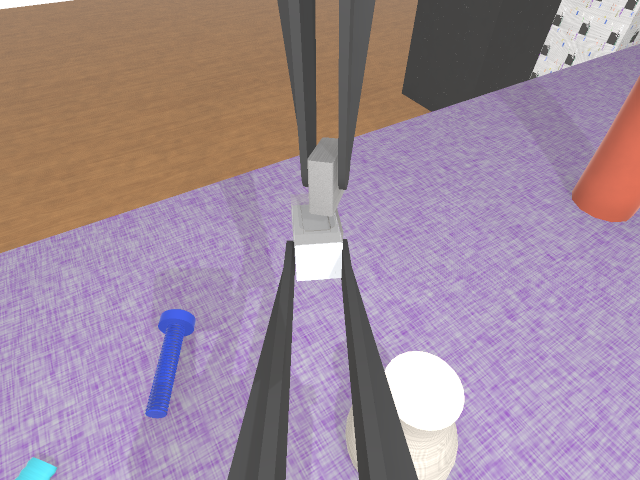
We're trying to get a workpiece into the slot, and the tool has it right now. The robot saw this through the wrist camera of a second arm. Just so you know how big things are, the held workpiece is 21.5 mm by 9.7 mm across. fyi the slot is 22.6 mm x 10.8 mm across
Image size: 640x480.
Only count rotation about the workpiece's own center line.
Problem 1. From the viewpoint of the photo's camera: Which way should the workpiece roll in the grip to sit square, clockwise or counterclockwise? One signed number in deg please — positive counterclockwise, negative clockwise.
5

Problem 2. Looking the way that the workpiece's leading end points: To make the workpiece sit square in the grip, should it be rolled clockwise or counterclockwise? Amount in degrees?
Counterclockwise, 5°

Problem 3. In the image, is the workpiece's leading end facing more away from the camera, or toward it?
Away

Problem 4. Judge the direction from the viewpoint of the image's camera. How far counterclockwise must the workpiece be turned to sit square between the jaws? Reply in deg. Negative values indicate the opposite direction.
5
